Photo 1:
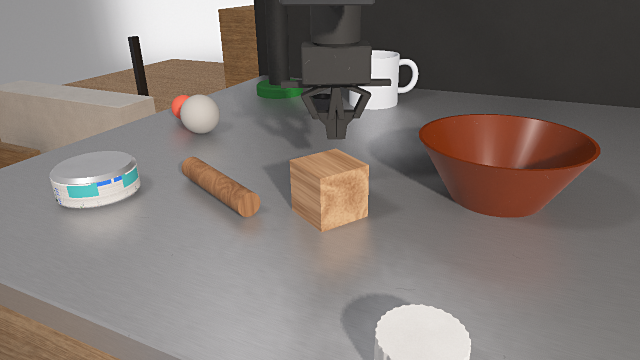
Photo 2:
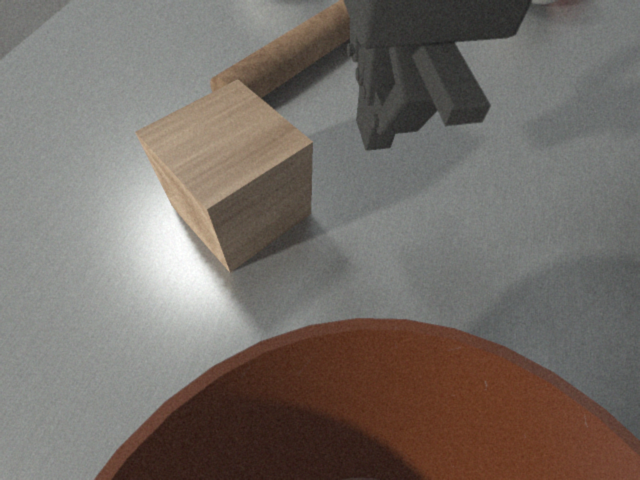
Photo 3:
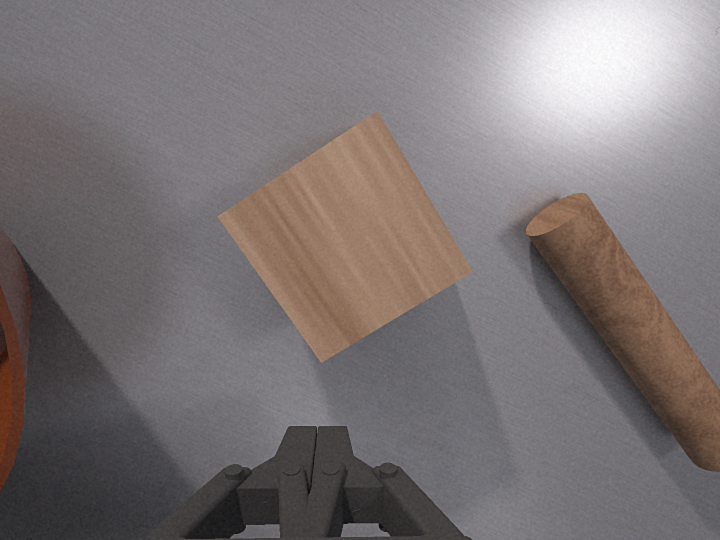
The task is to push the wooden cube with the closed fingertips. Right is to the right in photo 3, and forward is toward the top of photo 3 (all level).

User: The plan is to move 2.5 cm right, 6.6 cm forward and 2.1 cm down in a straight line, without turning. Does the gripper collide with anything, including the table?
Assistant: Yes.
